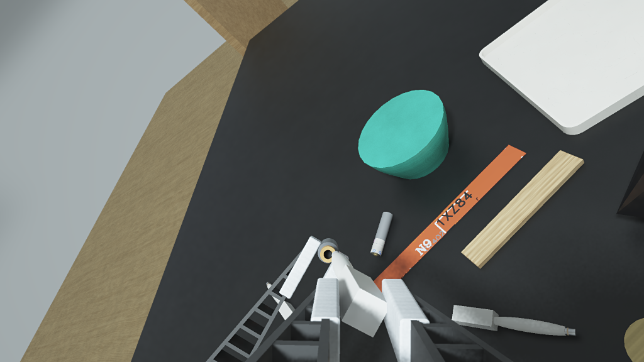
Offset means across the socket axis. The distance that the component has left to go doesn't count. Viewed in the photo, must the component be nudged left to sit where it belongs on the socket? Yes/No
Yes
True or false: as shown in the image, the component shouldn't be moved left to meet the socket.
False
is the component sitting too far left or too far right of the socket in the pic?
too far right
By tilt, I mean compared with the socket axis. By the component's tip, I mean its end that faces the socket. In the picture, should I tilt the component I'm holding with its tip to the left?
No
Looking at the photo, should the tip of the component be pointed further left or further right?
It should be pointed further right.
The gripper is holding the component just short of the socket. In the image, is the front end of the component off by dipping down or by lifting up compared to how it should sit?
up
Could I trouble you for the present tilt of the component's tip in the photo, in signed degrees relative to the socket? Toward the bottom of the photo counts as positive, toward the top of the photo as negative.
-6°
